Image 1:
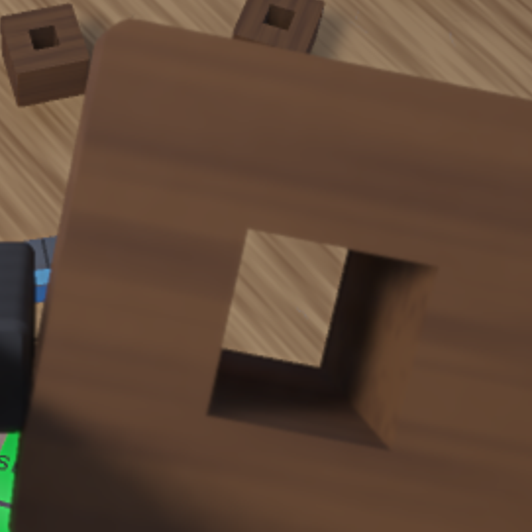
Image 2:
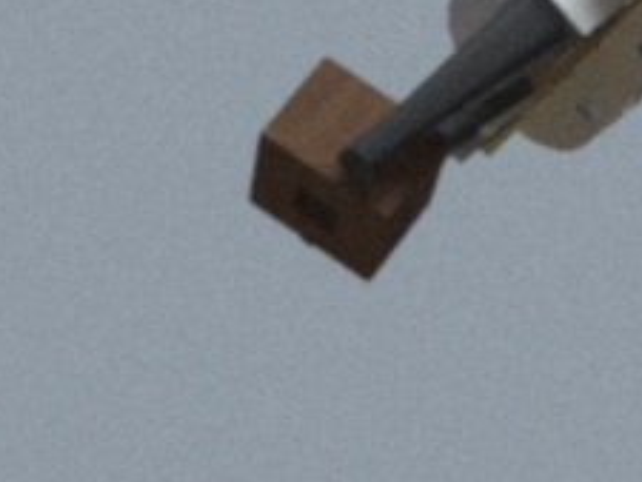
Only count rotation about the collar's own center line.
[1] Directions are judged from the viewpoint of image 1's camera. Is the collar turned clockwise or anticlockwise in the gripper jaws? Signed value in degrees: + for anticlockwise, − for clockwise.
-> -11
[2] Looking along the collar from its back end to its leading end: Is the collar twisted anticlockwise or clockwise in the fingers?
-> Clockwise
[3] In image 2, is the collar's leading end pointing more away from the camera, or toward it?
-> Toward
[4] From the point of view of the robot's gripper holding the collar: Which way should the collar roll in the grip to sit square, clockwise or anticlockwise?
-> Anticlockwise
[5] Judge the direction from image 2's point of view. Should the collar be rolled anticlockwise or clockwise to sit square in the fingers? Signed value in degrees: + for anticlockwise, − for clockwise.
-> -11
